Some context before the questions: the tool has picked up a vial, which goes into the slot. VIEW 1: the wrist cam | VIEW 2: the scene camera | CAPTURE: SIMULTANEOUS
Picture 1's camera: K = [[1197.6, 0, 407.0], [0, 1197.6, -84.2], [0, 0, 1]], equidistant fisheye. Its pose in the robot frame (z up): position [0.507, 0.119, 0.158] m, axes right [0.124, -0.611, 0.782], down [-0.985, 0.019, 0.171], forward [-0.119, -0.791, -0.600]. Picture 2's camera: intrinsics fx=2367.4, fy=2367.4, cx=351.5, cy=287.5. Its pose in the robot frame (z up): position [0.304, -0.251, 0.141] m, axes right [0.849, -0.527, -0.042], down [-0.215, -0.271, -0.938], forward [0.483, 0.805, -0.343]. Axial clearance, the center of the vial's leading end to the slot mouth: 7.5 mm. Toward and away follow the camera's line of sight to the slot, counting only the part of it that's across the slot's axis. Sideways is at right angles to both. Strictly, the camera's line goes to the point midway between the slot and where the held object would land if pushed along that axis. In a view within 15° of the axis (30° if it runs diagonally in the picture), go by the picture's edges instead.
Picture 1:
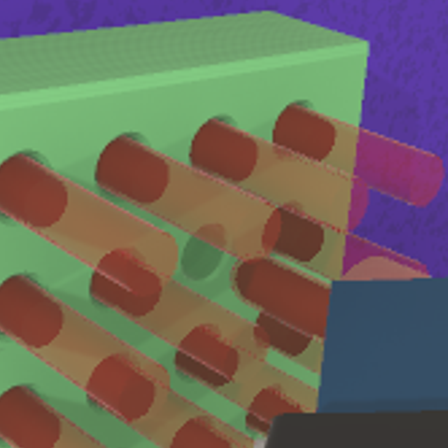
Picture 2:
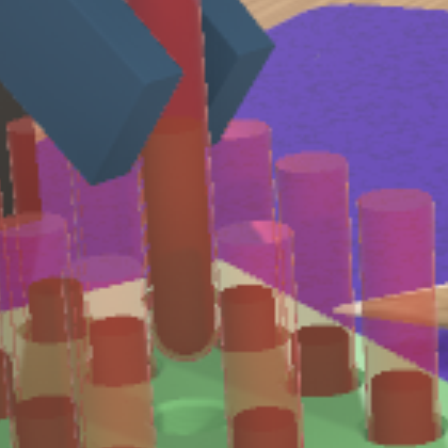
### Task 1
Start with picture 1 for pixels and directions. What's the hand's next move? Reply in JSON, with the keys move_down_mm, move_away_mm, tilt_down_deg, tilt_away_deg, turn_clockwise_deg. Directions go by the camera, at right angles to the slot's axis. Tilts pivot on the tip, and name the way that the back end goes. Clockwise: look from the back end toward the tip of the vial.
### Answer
{"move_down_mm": 0.1, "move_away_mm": 0.0, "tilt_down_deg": 0, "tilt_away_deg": 0, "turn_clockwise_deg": 0}
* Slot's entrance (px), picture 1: (206, 254)
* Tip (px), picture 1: (238, 270)
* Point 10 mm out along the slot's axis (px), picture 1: (248, 276)
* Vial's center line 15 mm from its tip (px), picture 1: (306, 304)
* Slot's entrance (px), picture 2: (190, 415)
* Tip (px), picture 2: (187, 358)
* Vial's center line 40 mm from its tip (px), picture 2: (164, 38)
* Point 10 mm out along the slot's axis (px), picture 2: (185, 340)
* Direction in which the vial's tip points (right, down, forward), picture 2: [0.04, 0.94, 0.34]
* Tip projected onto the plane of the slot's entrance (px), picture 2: (191, 415)
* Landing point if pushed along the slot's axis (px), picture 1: (206, 254)
